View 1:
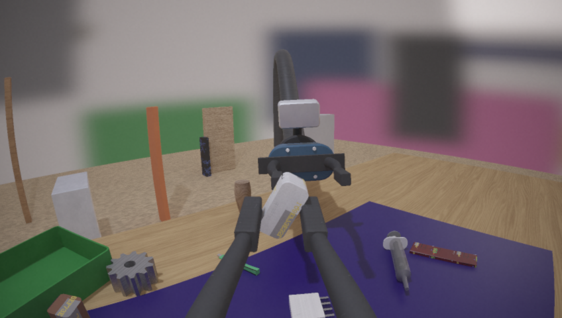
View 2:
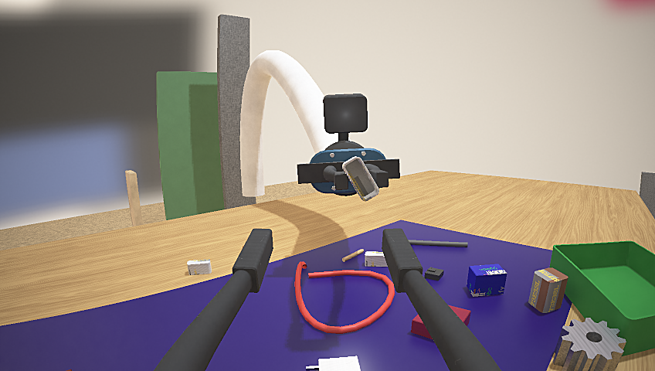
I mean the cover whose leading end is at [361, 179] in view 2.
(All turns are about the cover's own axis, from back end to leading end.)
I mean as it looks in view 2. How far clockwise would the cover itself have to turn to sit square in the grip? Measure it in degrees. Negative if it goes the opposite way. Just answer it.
28
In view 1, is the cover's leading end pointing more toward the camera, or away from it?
away
